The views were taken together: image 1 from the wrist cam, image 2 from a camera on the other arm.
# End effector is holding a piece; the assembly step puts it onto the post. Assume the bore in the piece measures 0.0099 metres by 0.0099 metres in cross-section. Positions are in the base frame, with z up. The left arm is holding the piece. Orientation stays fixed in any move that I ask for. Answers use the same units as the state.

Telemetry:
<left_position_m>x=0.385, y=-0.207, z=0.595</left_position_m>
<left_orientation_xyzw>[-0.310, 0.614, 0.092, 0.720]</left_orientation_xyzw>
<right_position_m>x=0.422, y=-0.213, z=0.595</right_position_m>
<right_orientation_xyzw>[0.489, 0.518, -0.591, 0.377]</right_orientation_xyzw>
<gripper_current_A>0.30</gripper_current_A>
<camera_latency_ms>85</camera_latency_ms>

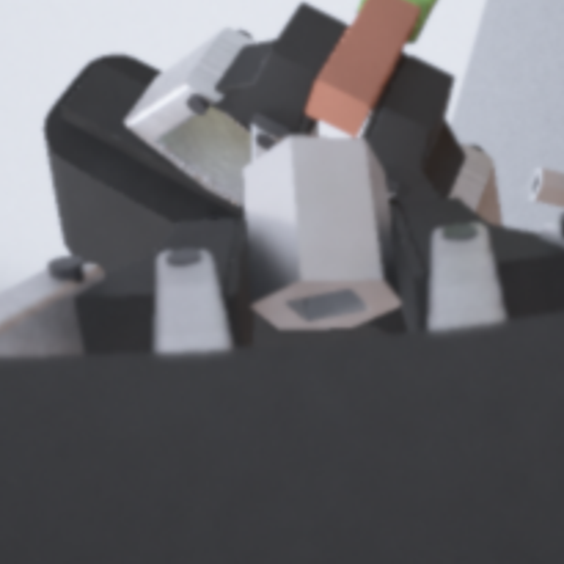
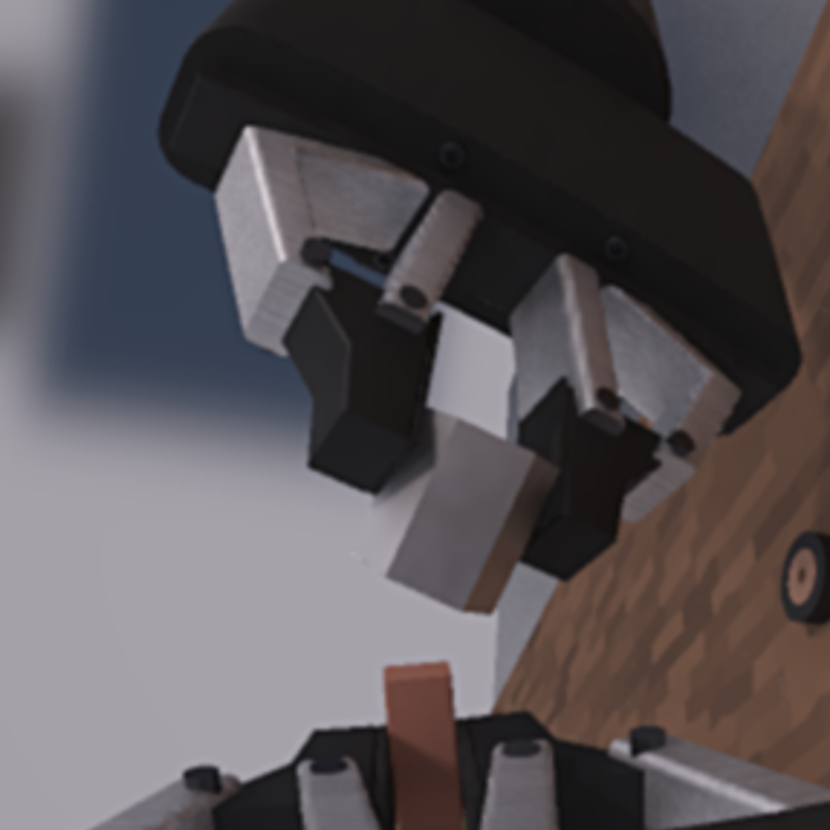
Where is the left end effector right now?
x=0.385, y=-0.207, z=0.595
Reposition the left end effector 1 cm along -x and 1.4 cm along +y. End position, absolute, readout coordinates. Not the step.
x=0.375, y=-0.193, z=0.595
